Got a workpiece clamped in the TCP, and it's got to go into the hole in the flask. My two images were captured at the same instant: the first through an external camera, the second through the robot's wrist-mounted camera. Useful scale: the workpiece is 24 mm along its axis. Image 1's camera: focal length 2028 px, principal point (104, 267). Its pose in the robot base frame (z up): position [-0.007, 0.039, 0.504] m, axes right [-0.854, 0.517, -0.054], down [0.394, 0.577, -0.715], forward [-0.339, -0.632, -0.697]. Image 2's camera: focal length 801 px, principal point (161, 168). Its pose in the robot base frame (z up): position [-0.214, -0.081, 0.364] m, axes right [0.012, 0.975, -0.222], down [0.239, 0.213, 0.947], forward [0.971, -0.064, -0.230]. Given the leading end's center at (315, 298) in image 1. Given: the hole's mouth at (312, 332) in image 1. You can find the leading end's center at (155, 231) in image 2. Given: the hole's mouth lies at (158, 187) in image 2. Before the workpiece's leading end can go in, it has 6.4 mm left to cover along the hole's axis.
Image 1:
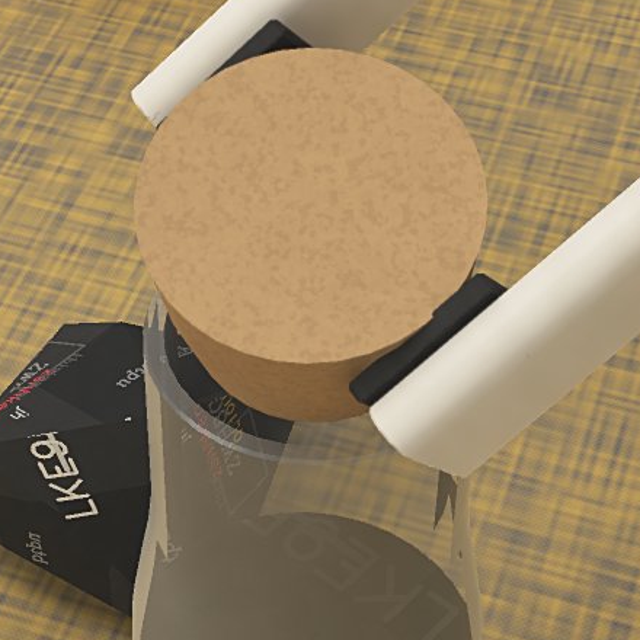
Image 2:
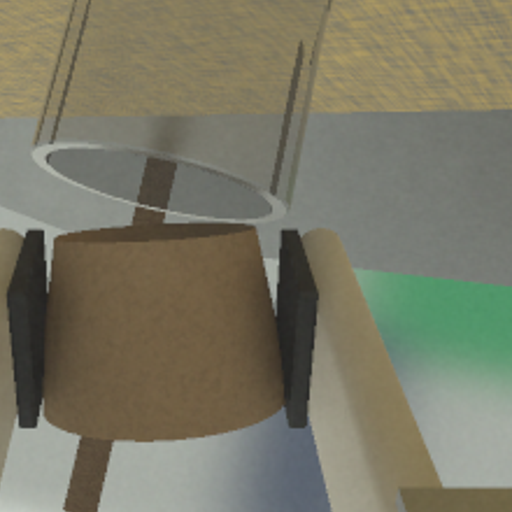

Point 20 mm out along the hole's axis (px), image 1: (316, 200)
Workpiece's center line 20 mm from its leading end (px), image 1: (310, 218)
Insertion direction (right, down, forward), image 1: [0.05, 0.72, 0.70]
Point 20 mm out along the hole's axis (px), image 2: (126, 323)
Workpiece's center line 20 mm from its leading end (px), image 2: (162, 370)
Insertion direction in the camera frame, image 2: [0.22, -0.95, 0.23]
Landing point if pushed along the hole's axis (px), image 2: (164, 189)
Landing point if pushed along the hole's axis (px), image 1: (314, 339)
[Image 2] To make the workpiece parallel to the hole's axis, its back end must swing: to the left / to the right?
Left
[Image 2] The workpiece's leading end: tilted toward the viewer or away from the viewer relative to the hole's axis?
Toward
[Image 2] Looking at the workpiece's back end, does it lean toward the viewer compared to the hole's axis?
No
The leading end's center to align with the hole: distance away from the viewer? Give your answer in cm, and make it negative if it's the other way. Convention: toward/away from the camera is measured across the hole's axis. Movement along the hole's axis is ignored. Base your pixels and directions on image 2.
-0.04
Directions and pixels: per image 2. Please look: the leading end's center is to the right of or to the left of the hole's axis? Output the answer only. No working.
Right
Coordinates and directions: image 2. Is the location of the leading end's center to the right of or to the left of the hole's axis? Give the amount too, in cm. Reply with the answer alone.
Right, 0.10 cm
